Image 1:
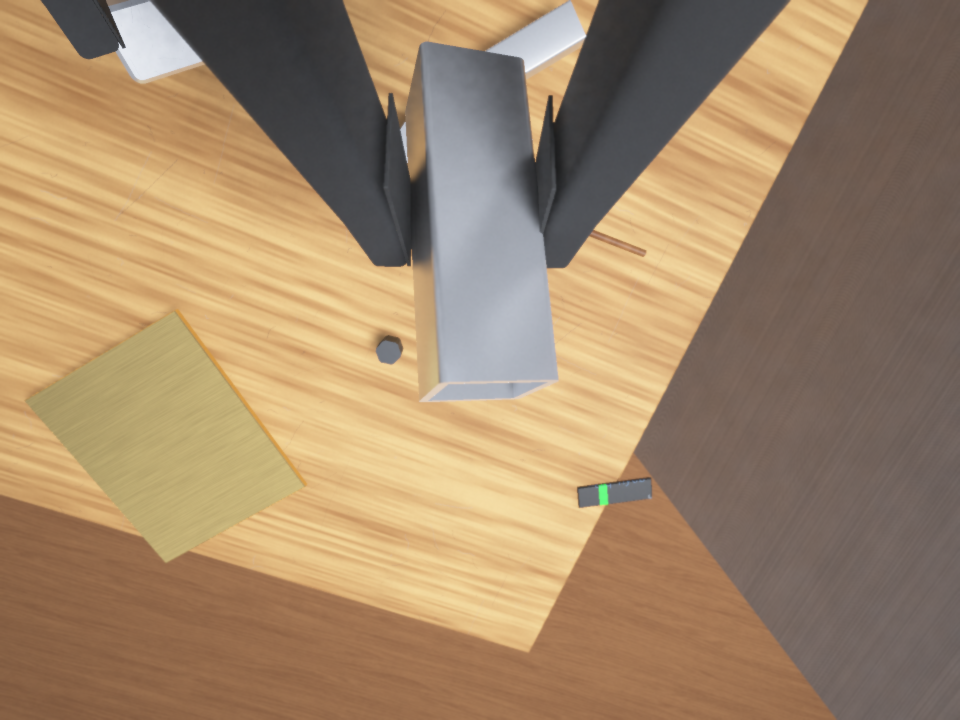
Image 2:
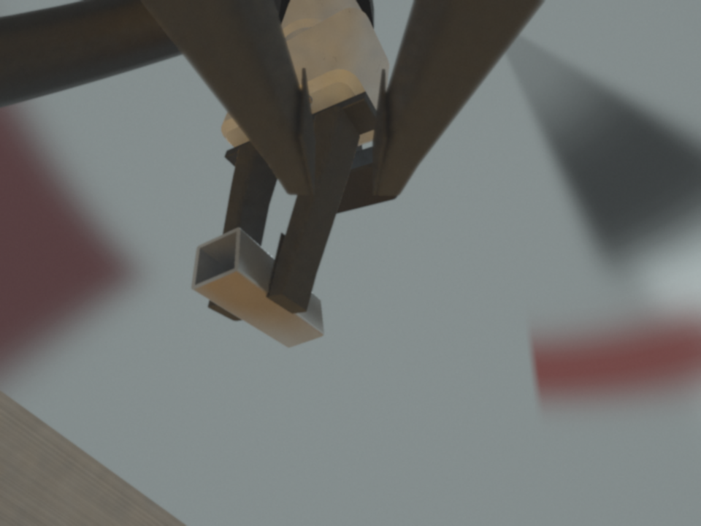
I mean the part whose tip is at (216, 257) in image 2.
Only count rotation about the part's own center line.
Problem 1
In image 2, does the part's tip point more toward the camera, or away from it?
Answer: toward
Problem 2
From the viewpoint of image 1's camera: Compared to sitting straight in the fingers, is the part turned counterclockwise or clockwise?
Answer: clockwise
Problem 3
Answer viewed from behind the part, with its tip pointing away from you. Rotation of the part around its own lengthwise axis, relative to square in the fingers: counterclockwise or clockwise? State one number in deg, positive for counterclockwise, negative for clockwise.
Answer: -16
